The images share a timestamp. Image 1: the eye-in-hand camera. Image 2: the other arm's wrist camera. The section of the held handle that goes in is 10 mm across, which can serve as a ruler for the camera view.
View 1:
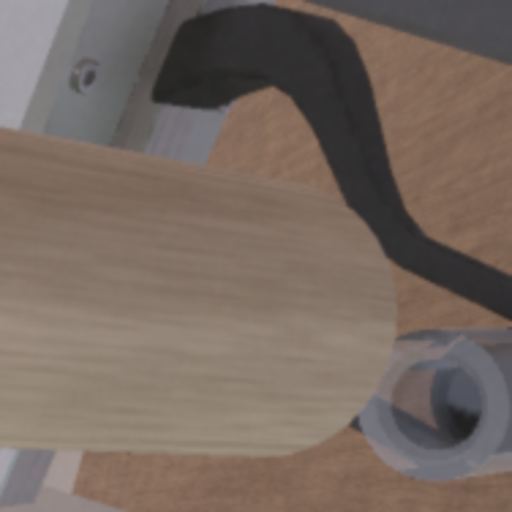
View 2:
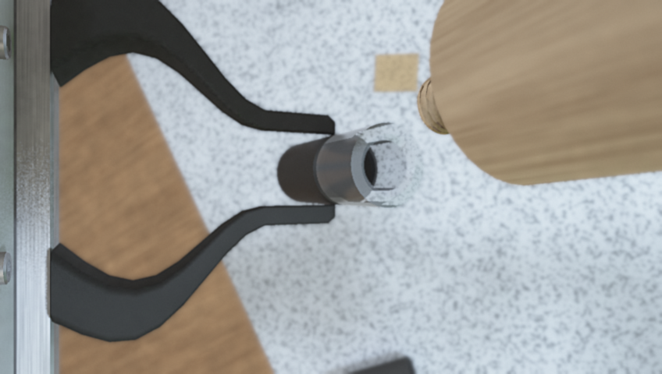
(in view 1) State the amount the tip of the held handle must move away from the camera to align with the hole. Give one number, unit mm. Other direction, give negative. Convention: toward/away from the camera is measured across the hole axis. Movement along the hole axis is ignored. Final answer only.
0.8
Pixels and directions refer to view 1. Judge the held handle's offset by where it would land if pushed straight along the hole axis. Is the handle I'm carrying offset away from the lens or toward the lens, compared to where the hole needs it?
It's offset toward the lens.
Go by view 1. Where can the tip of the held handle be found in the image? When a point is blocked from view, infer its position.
(340, 327)
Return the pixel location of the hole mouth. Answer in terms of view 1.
(430, 405)
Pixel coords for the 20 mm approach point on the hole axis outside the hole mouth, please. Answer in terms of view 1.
(343, 412)
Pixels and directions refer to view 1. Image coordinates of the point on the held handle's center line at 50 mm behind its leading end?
(53, 295)
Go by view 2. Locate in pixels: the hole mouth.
(389, 165)
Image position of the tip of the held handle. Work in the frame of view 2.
(440, 105)
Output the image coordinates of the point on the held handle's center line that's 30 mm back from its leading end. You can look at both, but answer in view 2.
(630, 35)
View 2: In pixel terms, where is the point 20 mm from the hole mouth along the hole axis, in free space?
(455, 158)
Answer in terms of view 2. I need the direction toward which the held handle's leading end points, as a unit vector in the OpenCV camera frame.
[-0.41, 0.06, 0.91]
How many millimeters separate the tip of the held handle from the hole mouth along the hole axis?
21.2 mm
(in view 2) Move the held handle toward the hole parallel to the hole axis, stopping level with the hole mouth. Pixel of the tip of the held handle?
(372, 123)
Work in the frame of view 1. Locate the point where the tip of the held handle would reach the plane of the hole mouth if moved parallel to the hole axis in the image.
(432, 326)
